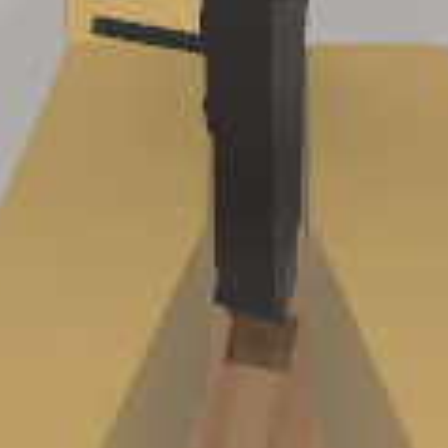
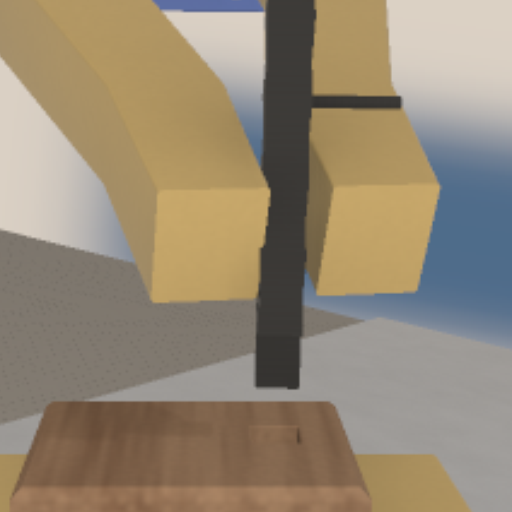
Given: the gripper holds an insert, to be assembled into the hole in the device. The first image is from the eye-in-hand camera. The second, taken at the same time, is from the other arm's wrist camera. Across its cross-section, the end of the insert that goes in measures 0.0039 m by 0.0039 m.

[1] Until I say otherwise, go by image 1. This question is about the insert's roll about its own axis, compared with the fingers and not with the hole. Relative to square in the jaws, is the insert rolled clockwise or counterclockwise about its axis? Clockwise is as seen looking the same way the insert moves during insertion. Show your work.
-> Across its tip, its midline runs from (234, 290) to (291, 302)
Square in the fingers, that would run from (233, 296) to (292, 296)
So it's rolled about 13° clockwise
Final answer: Clockwise
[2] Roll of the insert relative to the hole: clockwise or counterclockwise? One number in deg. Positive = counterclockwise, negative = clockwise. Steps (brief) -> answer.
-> Across its tip, its midline runs from (234, 290) to (291, 302)
Matched to the hole, that would run from (233, 291) to (292, 300)
So it's rolled about 3° clockwise
Final answer: -3
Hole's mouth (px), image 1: (262, 337)
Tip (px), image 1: (262, 296)
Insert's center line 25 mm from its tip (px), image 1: (257, 54)
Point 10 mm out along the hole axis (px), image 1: (263, 254)
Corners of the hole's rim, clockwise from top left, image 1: (237, 303), (299, 314), (288, 372), (224, 360)
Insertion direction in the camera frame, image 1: [-0.01, 0.73, 0.68]
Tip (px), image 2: (276, 382)
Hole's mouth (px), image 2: (275, 434)
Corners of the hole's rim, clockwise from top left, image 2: (250, 426), (297, 426), (301, 443), (252, 443)
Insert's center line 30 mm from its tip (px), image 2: (288, 41)
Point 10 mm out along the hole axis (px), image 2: (277, 328)
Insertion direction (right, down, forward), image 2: [0.00, 0.98, 0.22]
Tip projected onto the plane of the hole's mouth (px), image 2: (275, 435)
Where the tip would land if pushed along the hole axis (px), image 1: (262, 336)
